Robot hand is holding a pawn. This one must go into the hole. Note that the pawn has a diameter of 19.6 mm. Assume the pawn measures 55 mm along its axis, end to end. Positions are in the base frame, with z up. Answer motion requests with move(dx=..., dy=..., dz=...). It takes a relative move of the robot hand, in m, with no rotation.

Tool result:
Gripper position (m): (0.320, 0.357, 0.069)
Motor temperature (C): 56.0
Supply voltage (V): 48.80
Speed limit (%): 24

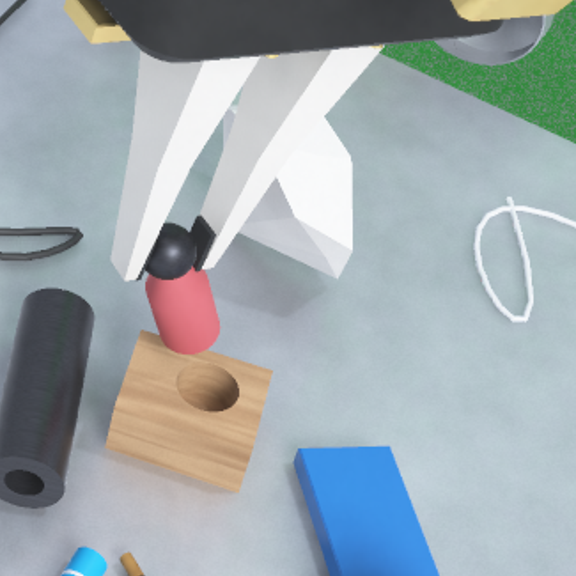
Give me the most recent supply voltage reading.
48.80 V
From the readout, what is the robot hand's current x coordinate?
0.320
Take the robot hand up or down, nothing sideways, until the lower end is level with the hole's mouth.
move(dx=0.000, dy=0.000, dz=-0.013)
